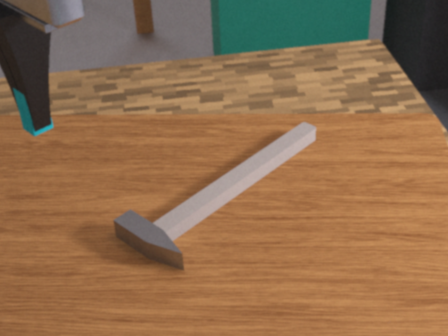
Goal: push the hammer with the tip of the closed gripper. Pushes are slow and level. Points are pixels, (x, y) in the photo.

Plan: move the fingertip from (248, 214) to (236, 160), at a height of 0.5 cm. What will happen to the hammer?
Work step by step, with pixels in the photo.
In the photo, it goes mostly up.
The center of mass is at (162, 227). Projected to the push's height, it's at (163, 231).
The push's line passes right of the center of mass.
Pushing up, right of the center of mass, turns it counterclockwise.
Answer: It slides, and turns counterclockwise by about 20° (seen from above).
